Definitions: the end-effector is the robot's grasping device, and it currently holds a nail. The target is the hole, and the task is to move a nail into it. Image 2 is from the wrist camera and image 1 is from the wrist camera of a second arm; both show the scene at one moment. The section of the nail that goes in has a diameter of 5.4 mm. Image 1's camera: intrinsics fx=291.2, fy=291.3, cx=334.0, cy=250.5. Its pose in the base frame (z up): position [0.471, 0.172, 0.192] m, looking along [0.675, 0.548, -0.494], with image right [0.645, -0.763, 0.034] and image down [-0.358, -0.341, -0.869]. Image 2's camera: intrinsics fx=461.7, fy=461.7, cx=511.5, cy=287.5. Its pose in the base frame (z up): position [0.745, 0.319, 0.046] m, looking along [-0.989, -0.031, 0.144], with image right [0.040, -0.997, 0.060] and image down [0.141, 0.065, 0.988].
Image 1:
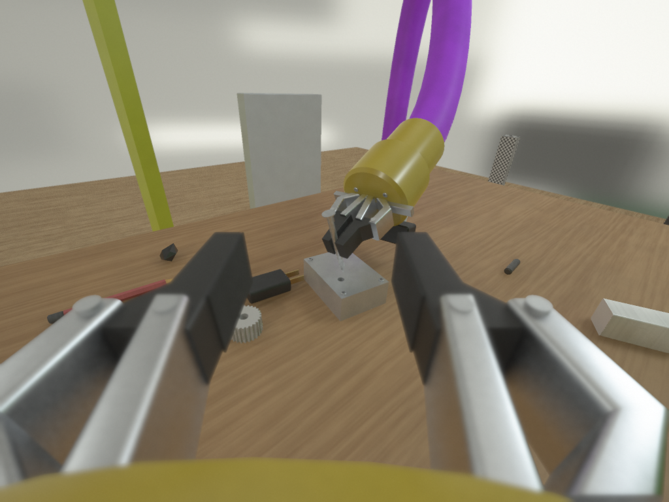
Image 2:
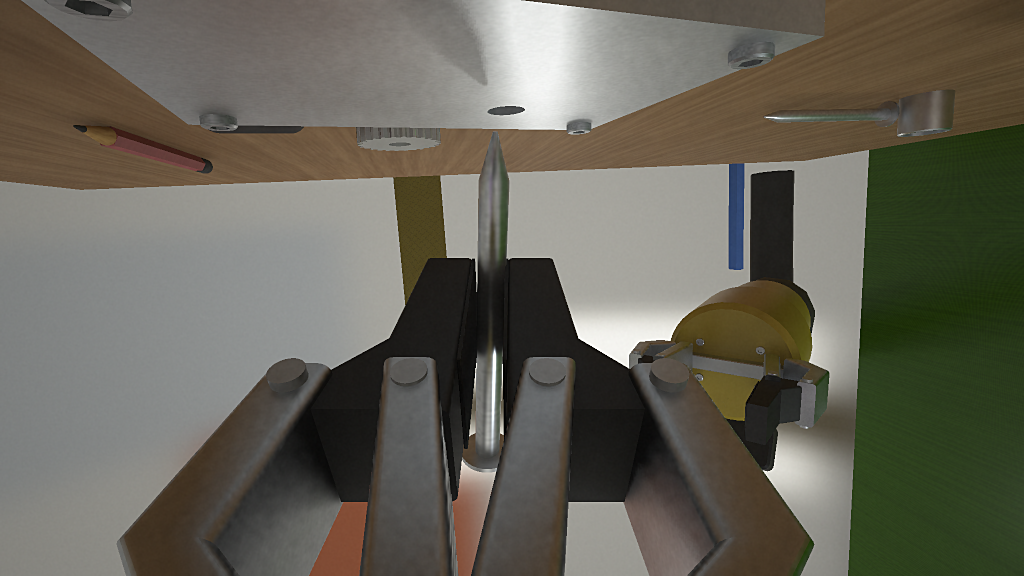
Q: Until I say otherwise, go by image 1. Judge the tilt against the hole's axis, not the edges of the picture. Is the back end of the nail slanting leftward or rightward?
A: It slants leftward.
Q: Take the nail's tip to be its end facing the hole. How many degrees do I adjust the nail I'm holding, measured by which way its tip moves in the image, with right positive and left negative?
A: -13.2°
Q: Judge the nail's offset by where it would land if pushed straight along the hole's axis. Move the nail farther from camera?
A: No
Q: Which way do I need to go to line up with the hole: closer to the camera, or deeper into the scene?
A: Closer to the camera.
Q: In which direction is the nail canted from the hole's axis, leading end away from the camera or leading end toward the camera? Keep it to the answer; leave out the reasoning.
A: away
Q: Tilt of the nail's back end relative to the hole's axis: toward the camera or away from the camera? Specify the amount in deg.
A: toward, 9.3 degrees
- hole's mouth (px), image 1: (340, 279)
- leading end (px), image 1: (343, 271)
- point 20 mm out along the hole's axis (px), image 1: (341, 262)
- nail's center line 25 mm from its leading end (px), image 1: (338, 252)
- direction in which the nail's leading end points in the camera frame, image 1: [0.20, 0.77, 0.60]
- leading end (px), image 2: (495, 131)
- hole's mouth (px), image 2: (506, 110)
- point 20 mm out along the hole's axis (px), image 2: (512, 223)
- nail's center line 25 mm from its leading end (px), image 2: (491, 271)
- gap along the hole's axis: 4.7 mm
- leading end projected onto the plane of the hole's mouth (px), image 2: (493, 102)
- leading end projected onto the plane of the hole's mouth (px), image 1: (343, 275)
